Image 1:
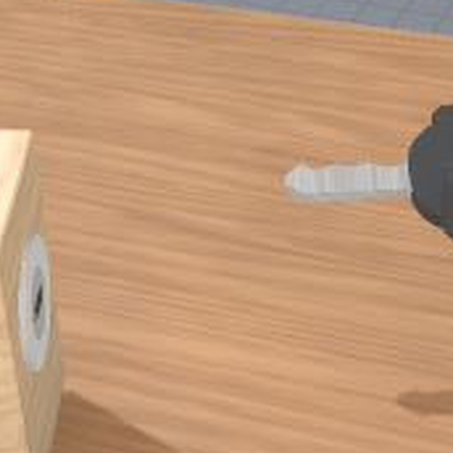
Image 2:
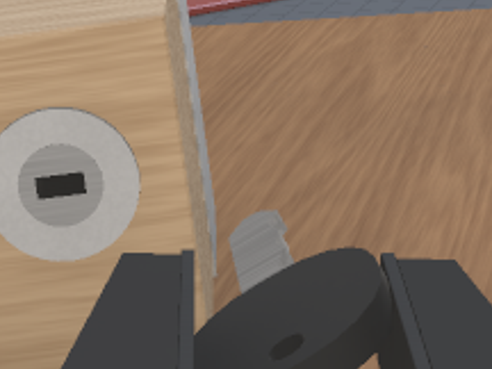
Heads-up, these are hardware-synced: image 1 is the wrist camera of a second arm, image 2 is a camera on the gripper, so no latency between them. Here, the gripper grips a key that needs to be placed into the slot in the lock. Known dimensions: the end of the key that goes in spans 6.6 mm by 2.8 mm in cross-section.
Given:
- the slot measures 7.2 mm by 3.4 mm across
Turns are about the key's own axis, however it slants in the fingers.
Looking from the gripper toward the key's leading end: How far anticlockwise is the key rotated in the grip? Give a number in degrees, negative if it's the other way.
+31
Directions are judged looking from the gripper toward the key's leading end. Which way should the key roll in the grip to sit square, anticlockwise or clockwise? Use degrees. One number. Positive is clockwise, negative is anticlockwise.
+31
